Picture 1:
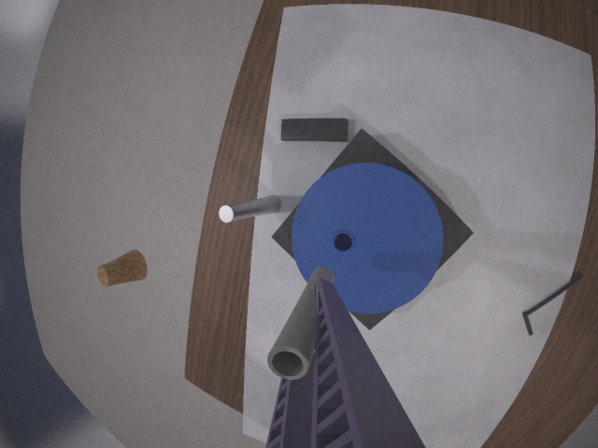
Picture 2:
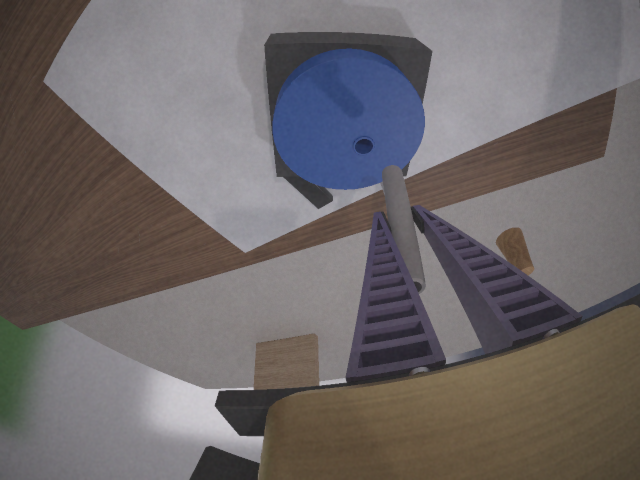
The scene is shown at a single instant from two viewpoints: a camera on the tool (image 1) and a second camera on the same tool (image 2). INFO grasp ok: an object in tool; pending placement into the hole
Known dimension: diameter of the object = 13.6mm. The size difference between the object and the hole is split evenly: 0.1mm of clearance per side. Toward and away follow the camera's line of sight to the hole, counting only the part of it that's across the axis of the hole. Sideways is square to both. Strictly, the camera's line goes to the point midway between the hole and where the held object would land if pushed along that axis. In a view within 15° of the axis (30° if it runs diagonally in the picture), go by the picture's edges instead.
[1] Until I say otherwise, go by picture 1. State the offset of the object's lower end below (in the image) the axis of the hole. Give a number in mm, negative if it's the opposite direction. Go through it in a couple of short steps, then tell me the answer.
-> Tip at [323, 277], hole at [342, 242]
Gap along the axis ≈ 41.6 mm
Pushed straight in, it lands at [337, 259]
Its miss has a component of 17.2 px toward the bottom of the picture
Scale that way ≈ 1.32 px/mm
Offset = 17.2 / 1.32 = 13.0 mm
Answer: 13.0
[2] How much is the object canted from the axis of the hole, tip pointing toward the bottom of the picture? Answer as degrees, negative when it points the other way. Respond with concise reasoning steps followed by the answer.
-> Tip at [323, 277]
50 mm back along its center line: [309, 312]
If it were straight, that would be at [293, 313]
The difference has a component of 2.8 px toward the top of the picture
At about 1.98 px/mm, that's 2.8 / 1.98 = 1.4 mm
Its rear end leans asin(1.4 / 50) = 2° that way, so its tip points toward the bottom of the picture
Answer: 2
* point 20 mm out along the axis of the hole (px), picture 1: [337, 248]
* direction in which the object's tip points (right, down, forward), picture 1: [0.20, -0.12, 0.97]
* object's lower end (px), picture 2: [392, 174]
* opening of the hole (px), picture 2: [363, 146]
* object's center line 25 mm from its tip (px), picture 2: [396, 197]
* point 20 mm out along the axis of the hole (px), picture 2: [367, 161]
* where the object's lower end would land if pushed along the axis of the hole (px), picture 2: [380, 140]
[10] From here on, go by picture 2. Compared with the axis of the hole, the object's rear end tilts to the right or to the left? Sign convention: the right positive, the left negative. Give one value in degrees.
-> -4
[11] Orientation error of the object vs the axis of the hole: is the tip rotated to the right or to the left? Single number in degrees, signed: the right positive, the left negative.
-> 4
